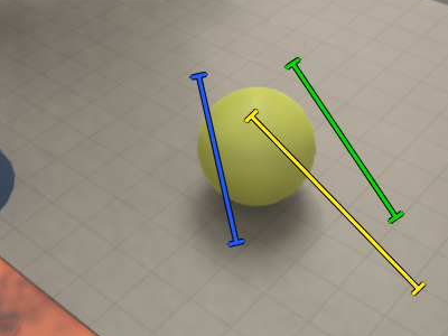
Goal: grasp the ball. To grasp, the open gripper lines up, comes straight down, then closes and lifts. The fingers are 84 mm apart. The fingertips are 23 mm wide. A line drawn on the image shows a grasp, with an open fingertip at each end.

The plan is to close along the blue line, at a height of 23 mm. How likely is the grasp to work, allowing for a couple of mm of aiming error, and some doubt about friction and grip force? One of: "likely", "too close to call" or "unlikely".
likely
